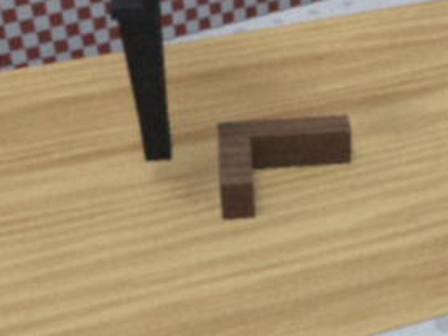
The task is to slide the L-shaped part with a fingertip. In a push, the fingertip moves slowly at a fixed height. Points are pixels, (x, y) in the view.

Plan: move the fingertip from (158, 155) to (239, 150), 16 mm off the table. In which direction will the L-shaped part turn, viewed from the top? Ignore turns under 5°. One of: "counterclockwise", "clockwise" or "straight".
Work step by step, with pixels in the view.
In the view, it goes mostly right.
The center of mass is at (266, 155). Projected to the push's height, it's at (266, 148).
The push's line passes through the center of mass.
Pushing right, through the center of mass, slides it with almost no turn.
Answer: straight
